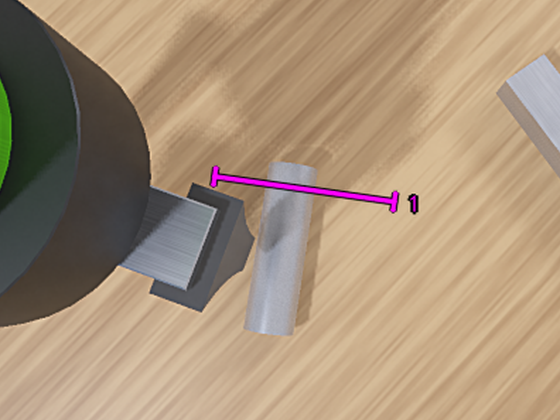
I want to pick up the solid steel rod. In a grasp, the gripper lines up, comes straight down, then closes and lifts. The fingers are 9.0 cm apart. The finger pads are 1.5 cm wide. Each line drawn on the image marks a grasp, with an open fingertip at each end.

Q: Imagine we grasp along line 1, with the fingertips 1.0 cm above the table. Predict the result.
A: It's held firmly, and lifts cleanly.
